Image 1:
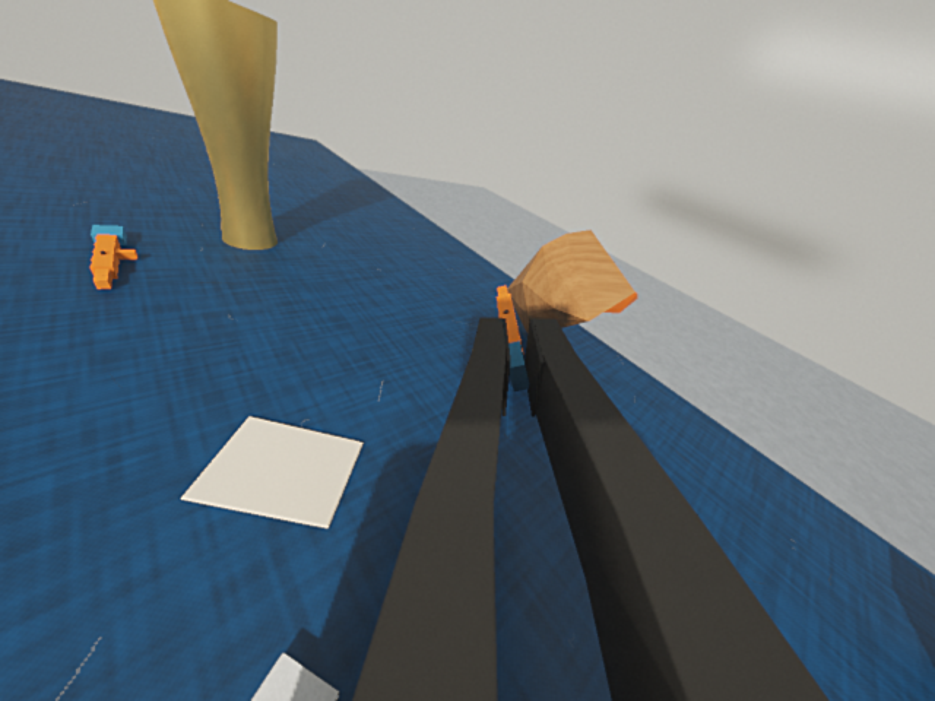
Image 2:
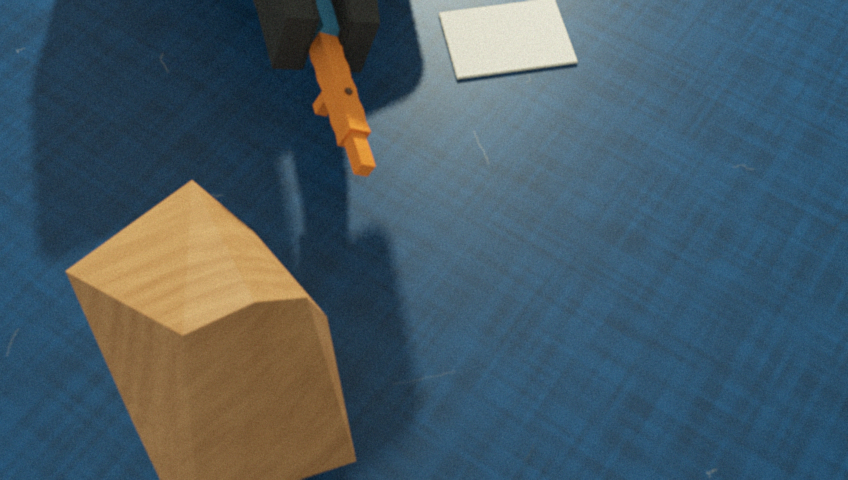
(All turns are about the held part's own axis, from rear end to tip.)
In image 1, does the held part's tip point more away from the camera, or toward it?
away
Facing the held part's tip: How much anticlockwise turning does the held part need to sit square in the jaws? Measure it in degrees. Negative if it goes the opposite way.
16
